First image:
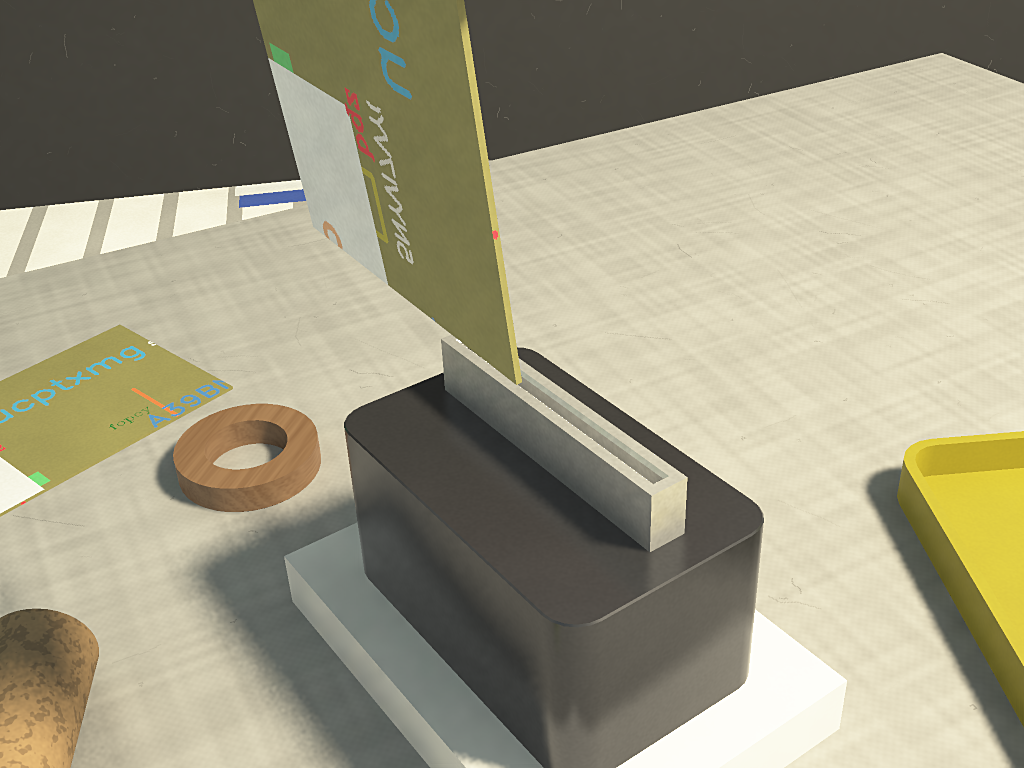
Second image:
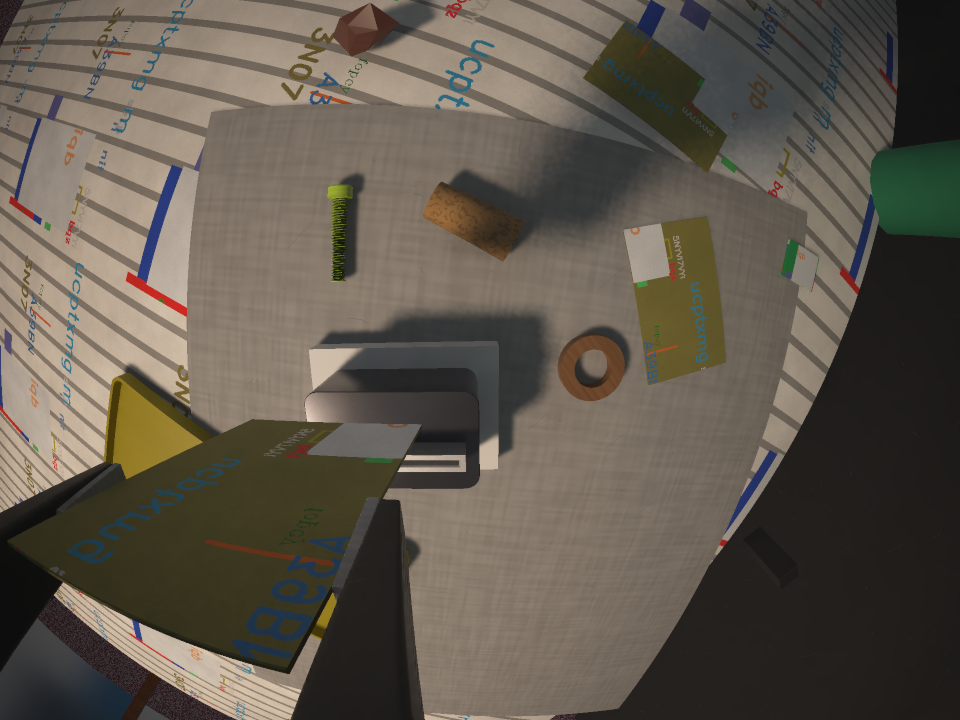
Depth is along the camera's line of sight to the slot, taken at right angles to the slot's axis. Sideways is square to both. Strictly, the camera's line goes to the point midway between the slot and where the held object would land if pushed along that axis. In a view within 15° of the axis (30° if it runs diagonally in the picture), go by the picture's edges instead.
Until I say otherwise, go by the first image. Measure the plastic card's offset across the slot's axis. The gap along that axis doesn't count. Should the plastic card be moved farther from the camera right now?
Yes

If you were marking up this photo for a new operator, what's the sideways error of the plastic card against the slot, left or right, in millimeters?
Left, 21.9 mm

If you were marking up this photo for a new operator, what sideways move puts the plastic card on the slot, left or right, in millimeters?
Right, 21.9 mm

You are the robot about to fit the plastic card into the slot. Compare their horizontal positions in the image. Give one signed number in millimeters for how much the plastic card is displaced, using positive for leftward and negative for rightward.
+21.9 mm

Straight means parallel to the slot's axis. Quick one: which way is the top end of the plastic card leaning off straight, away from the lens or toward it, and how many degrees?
Toward the lens, 5.7°

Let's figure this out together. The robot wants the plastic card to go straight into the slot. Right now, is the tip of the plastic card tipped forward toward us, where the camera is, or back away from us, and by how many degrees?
Back away from us, 5.7 degrees.

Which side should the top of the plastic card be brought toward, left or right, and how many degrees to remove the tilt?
Right, 5.1°

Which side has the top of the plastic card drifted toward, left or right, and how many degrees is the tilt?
Left, 5.1°

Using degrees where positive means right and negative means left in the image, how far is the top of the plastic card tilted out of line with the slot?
-5.1°
